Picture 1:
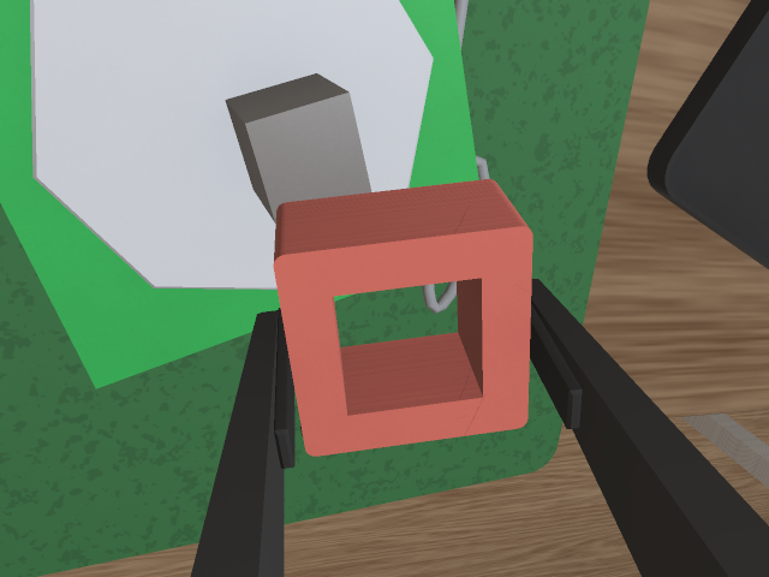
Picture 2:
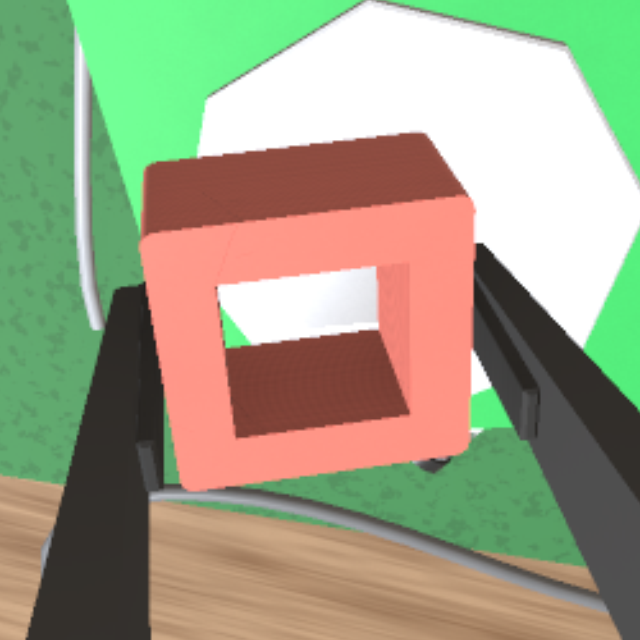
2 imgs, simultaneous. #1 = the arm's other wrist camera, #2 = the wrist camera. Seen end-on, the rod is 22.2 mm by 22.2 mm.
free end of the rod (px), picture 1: [311, 159]
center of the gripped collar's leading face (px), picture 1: [395, 288]
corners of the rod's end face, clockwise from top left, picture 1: [245, 123], [349, 92], [371, 191], [275, 224]
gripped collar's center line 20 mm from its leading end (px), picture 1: [410, 346]
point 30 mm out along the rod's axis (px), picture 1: [357, 204]
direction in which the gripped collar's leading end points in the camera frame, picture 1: [-0.11, -0.48, 0.87]
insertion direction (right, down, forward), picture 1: [-0.35, -0.41, 0.84]
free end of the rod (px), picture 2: [355, 273]
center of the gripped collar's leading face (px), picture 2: [297, 271]
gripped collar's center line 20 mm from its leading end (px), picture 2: [317, 349]
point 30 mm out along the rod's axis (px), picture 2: [342, 376]
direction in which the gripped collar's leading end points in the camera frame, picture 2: [-0.11, -0.48, 0.87]
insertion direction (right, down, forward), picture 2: [0.13, -0.51, 0.85]
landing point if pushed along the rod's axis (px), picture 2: [316, 182]
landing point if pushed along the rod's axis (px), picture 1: [348, 234]

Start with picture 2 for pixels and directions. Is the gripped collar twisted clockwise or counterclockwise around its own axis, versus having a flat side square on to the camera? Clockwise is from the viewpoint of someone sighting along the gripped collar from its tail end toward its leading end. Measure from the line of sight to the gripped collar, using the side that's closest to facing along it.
clockwise

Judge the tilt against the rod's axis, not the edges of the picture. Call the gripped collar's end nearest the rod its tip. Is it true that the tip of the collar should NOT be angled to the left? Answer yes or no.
yes

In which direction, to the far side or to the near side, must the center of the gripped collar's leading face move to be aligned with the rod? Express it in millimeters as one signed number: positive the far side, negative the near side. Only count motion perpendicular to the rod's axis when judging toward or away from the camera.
16.9

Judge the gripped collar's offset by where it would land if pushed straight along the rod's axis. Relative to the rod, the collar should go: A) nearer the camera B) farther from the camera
B

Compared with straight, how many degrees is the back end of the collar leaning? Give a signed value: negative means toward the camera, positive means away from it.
-4°

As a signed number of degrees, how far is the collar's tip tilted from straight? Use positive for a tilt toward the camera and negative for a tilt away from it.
-4°

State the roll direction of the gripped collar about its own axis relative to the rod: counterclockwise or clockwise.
clockwise

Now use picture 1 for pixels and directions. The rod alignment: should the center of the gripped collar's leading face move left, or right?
left

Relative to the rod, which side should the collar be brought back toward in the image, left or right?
Left

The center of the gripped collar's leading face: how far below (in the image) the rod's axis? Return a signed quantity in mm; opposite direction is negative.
17.8

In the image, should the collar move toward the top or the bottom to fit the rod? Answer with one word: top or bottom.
top
